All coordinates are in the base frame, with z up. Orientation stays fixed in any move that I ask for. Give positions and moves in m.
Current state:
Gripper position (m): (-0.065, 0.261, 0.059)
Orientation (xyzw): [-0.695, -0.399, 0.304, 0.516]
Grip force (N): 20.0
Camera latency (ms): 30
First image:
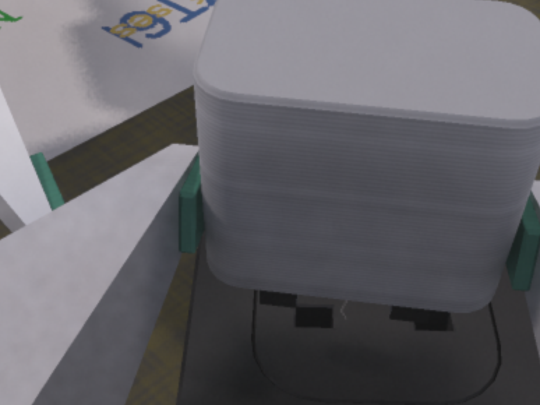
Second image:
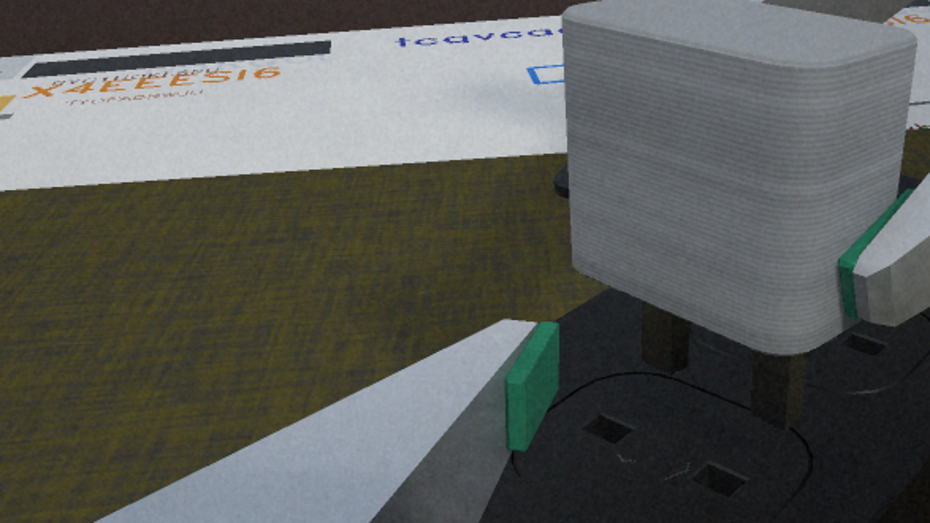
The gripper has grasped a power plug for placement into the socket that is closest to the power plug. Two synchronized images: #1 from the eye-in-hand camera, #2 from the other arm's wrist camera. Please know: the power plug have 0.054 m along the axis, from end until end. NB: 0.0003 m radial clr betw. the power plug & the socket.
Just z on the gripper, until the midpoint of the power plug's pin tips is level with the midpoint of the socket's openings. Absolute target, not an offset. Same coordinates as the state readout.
(-0.065, 0.261, 0.048)
